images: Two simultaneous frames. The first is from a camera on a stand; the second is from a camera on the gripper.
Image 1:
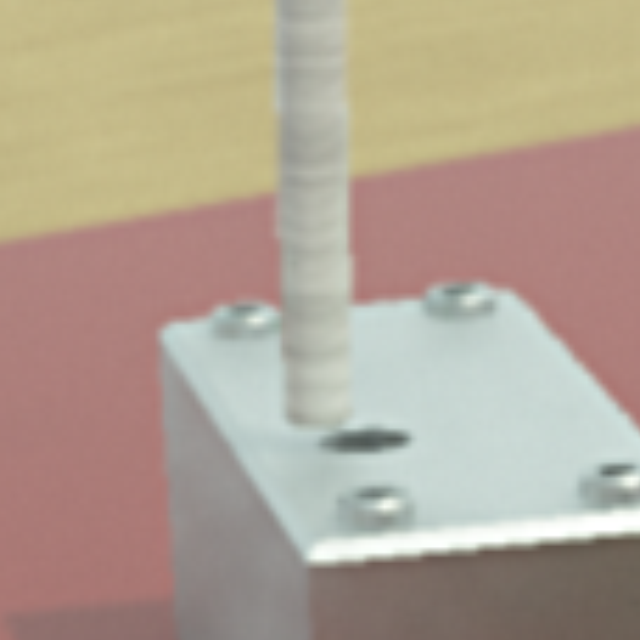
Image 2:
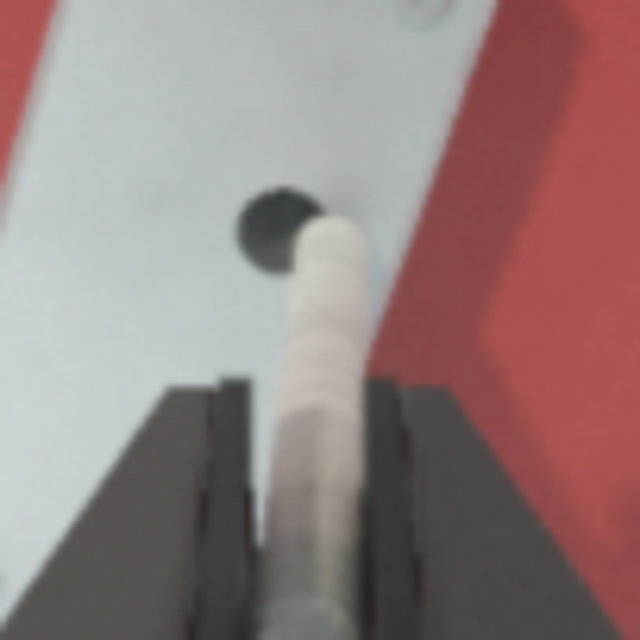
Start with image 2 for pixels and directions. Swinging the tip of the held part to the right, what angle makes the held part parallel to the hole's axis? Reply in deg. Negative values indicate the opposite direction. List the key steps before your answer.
Tip at (332, 246)
30 mm back along its center line: (318, 441)
If it were straight, that would be at (338, 439)
The difference has a component of 20.8 px to the left
At about 19.84 px/mm, that's 20.8 / 19.84 = 1.0 mm
Its rear end leans asin(1.0 / 30) = 2° that way, so its tip points to the right
Answer: -2
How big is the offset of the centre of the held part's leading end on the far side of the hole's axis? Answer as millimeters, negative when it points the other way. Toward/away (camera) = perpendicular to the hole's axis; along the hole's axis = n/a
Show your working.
Image 2: tip at (332, 246), hole at (282, 232)
Image 1: tip at (318, 425), hole at (365, 441)
Let g be the gap along the axis, d the offset away from image 2's camera, and s the offset to the right in image 2
s ≈ 3.2 mm
In image 2 it looks 0.8 mm out along the axis: 0.32 g + 0.95 d - 0.04 s = 0.8
In image 1 it looks 1.2 mm out along the axis: 0.97 g + 0.23 d - 0.12 s = 1.2
Solving: g = 1.5 mm, d = 0.5 mm
Answer: 0.5
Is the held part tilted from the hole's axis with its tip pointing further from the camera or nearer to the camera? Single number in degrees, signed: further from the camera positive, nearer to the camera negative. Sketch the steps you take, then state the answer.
If it were straight, the held part would be seen about 19° from end-on
It's seen about 19° from end-on
Its rear end leans 19 - 19 = 0°
Answer: 0
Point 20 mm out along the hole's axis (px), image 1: (350, 144)
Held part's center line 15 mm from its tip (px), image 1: (313, 201)
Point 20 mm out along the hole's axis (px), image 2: (278, 346)
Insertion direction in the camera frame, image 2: [0.00, -0.29, 0.96]
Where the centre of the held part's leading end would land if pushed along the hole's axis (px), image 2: (332, 239)
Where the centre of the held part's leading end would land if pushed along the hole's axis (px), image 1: (319, 447)
